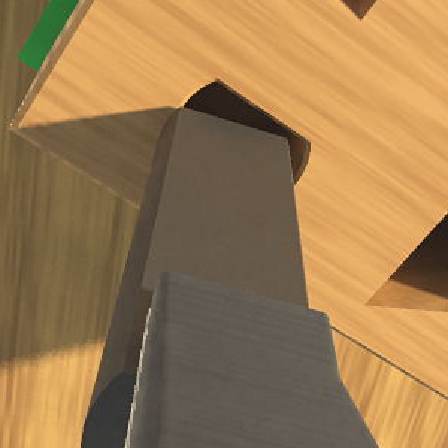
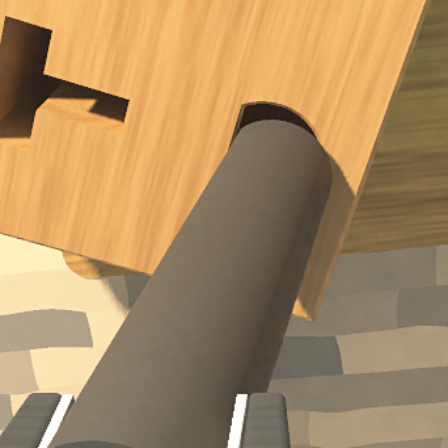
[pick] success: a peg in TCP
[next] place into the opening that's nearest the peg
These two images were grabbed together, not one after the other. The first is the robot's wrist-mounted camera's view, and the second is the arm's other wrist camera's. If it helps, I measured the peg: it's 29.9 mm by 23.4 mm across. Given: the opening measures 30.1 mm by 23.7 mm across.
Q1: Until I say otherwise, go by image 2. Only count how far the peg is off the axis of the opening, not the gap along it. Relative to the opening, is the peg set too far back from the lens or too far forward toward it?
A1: Too far back from the lens, 2.0 mm.

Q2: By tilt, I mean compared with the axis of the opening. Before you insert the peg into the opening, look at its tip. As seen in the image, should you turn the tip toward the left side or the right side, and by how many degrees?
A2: The left side, 6 degrees

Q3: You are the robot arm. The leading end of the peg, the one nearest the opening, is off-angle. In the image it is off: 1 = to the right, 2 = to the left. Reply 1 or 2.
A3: 1

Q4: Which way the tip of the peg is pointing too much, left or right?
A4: It points too much to the right.

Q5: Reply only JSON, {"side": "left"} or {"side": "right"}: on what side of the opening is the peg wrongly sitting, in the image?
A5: {"side": "right"}

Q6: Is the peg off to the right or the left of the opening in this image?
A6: The right

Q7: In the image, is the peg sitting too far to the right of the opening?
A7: Yes

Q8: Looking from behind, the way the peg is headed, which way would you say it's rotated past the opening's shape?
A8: Counterclockwise.

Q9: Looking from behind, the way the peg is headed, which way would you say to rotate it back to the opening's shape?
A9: Clockwise.

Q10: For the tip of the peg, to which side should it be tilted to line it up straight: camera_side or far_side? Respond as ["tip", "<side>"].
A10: ["tip", "far_side"]

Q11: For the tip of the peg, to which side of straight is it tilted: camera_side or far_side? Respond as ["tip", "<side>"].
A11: ["tip", "camera_side"]

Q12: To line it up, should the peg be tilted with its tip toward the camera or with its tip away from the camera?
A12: Tilt it 2° with its tip away from the camera.
